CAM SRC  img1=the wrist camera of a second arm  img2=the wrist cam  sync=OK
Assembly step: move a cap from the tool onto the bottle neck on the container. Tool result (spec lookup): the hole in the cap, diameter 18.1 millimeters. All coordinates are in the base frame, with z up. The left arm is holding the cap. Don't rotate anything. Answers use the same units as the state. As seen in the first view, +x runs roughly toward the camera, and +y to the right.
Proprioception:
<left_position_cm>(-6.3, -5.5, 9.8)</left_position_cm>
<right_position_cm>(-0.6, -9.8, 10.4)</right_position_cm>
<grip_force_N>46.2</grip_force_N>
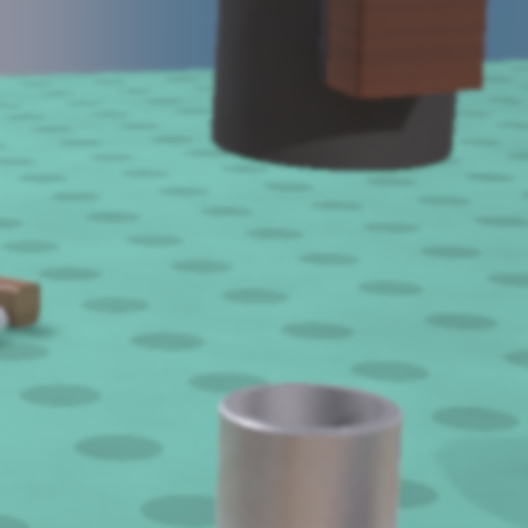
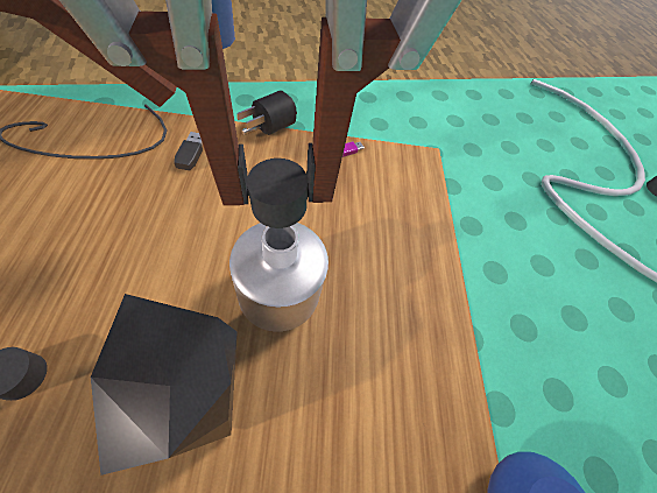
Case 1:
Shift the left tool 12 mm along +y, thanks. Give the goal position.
(-6.3, -4.3, 9.8)

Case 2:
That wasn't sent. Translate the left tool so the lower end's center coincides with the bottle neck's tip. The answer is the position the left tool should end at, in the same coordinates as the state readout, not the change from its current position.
(-6.4, -5.6, 7.3)

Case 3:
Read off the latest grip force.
46.2 N
